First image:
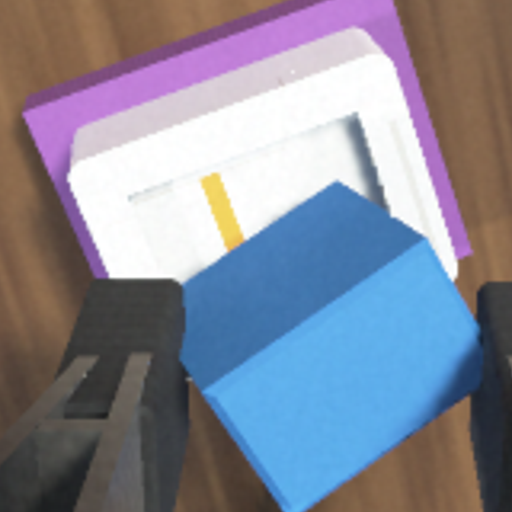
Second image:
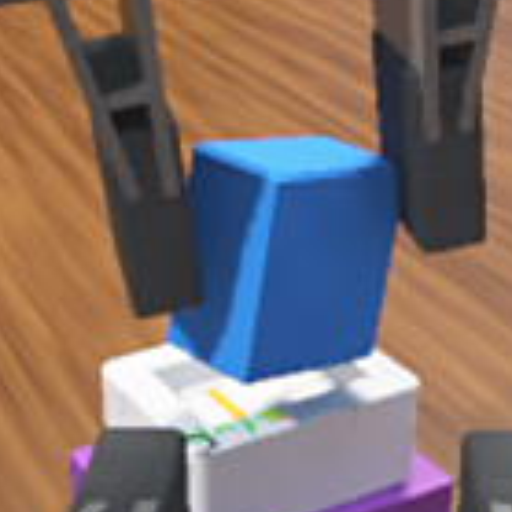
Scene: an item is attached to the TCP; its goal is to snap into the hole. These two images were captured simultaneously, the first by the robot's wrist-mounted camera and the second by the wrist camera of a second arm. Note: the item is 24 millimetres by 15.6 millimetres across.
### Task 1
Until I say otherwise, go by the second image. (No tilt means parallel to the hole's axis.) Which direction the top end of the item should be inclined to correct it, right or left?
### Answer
It should be inclined to the left.
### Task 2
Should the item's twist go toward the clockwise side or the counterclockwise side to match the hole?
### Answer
clockwise
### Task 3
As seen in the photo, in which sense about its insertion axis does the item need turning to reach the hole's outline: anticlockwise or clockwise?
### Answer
clockwise
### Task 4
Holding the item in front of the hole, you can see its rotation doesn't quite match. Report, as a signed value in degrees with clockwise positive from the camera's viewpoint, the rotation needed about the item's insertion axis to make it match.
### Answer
+10.9 degrees
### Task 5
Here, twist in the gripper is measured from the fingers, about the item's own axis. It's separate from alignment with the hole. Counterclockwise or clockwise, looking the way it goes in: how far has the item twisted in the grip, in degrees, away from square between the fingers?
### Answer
counterclockwise, 31.1 degrees
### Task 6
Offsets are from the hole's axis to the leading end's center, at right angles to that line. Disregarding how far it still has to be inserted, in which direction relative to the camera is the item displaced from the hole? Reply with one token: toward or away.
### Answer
toward
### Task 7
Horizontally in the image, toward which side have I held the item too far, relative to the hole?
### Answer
The right.
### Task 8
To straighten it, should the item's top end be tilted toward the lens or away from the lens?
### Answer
Toward the lens, 6.8 degrees.
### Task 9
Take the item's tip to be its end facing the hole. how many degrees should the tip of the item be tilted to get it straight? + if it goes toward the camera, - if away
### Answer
-6.8°
